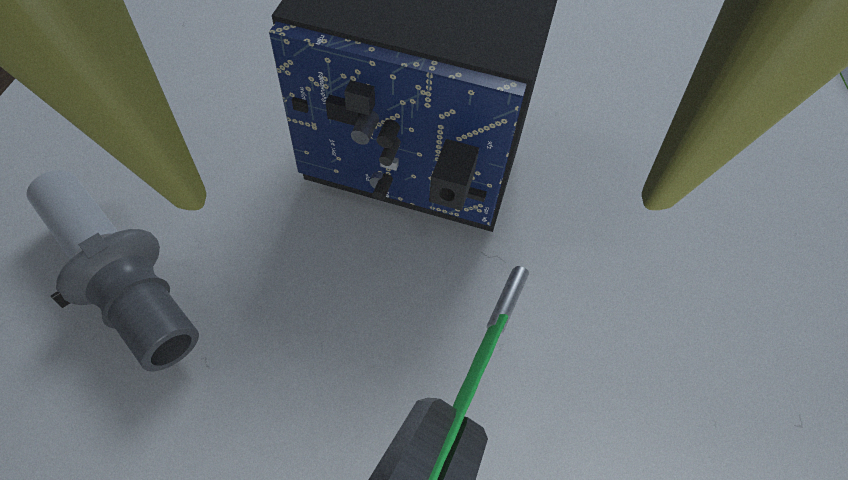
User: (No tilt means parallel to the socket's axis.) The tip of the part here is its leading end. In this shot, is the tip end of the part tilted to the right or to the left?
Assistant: It's tilted to the right.
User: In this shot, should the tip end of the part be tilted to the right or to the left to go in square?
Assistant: It should be tilted to the left.
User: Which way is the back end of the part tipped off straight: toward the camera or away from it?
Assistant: The back end is tipped away from the camera.
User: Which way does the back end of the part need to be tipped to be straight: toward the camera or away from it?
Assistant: The back end needs to be tipped toward the camera.
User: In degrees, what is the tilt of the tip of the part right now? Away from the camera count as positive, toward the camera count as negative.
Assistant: -4.7°
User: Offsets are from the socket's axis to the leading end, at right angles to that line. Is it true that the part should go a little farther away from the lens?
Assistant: Yes
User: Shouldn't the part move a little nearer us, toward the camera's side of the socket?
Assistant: No
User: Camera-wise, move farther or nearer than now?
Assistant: Farther
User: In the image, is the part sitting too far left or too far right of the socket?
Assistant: Right
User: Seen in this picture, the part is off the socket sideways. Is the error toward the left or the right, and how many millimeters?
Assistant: Toward the right, 25.3 mm
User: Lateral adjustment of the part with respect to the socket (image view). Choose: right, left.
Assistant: Left
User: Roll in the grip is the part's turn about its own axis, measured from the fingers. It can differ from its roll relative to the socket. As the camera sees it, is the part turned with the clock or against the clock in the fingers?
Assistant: against
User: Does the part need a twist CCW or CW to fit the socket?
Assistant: It needs a 17.2° twist CCW.
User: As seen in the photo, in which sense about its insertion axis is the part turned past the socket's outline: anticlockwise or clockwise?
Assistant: clockwise
